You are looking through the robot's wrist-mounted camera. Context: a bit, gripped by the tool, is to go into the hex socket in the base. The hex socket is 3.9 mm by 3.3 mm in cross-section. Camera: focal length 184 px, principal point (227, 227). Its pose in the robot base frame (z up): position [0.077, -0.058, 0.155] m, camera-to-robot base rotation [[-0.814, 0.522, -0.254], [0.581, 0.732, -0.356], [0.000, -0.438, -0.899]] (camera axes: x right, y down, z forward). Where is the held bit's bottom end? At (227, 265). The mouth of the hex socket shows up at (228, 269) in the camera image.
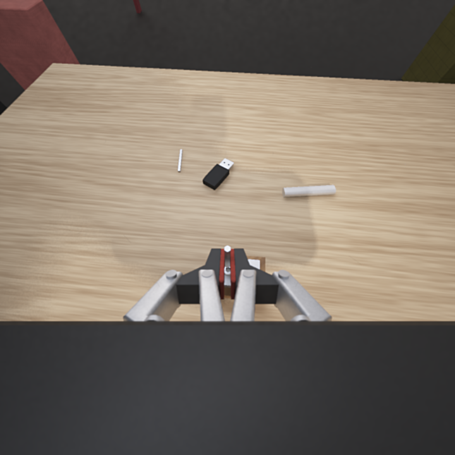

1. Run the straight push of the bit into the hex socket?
No. Twist the bit 5° clockwise, as seen from its tail end. Move the bit 0.9 mm toward the bottom of the picture. Then push it straight in.
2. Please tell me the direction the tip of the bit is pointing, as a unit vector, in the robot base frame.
[0.00, 0.00, -1.00]
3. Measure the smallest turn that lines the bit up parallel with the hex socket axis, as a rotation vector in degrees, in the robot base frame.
[0, 0, 0]
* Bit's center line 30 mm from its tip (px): (227, 250)
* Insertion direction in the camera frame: [0.00, 0.44, 0.90]
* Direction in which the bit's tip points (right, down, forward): [0.00, 0.44, 0.90]
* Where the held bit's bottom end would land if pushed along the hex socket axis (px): (227, 268)
